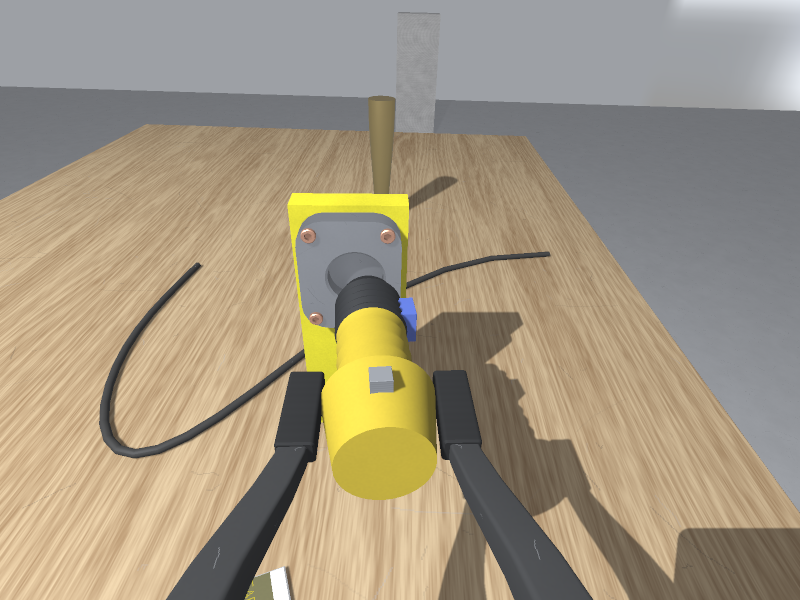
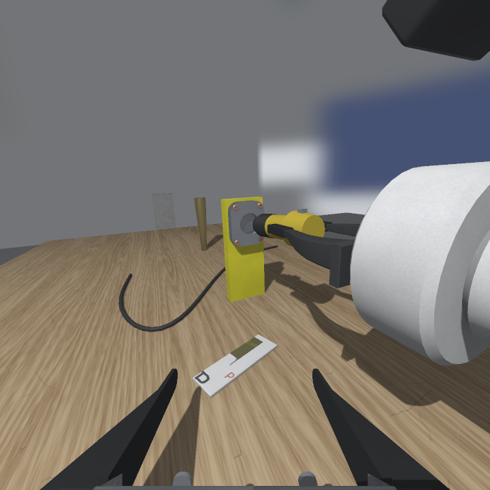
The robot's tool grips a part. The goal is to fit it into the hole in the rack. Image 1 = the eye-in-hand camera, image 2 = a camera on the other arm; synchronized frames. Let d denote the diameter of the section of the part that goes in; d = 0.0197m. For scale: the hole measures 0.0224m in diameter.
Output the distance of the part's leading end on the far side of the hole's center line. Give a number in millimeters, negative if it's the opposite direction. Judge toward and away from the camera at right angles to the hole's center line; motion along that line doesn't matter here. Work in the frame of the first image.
-0.7

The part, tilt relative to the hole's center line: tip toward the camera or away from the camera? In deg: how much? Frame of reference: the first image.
4 deg away

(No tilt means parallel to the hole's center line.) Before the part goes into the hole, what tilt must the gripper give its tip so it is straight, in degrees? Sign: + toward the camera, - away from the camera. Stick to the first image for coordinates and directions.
+4°

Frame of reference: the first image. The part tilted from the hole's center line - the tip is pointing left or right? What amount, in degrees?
4 deg left

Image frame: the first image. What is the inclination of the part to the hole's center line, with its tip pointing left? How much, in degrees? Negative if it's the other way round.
+4
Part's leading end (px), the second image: [260, 224]
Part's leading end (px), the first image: [367, 297]
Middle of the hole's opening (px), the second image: [250, 223]
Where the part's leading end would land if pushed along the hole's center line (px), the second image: [254, 223]

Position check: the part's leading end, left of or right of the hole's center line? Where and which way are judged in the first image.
Right

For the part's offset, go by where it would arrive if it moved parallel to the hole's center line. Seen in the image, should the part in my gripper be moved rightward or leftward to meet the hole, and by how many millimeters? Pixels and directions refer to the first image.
Leftward, 5.0 mm
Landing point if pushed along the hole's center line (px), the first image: [368, 278]
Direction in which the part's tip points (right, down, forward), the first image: [-0.11, -0.50, 0.86]
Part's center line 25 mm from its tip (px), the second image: [273, 226]
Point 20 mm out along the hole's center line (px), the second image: [258, 226]
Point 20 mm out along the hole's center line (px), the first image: [353, 307]
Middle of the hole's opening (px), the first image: [355, 279]
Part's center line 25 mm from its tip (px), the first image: [371, 335]
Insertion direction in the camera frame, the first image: [-0.04, -0.56, 0.83]
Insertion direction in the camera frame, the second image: [-0.42, -0.21, 0.88]

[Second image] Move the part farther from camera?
No

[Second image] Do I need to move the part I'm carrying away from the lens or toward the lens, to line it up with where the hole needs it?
I need to move it toward the lens.
